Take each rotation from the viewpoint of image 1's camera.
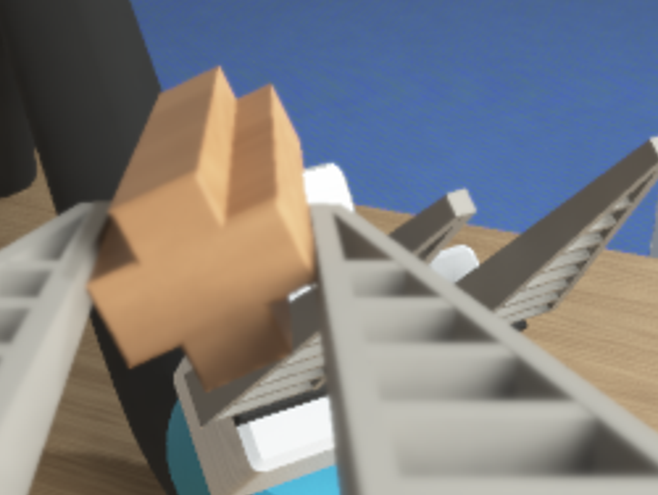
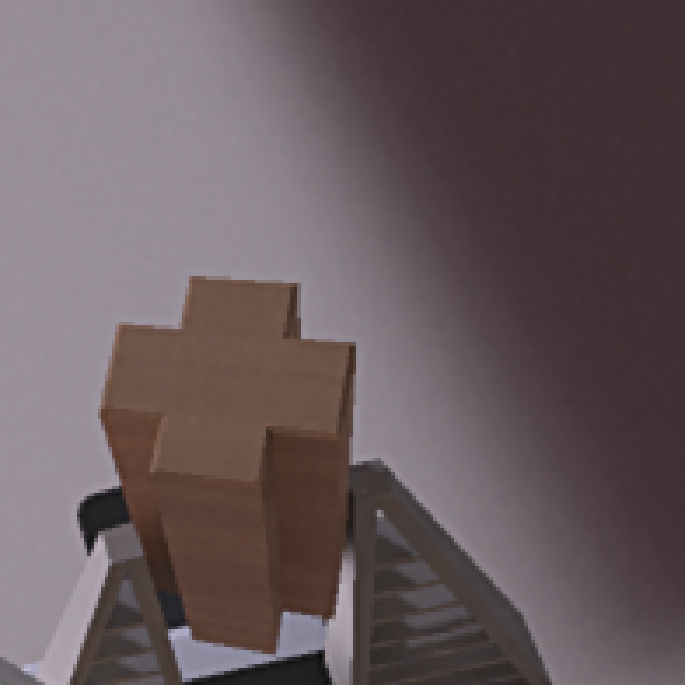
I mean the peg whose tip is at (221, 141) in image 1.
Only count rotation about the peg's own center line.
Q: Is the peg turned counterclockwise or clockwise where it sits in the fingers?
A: Counterclockwise
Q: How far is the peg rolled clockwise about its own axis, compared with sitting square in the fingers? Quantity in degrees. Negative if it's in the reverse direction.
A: -26
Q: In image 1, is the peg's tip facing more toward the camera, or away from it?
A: Away
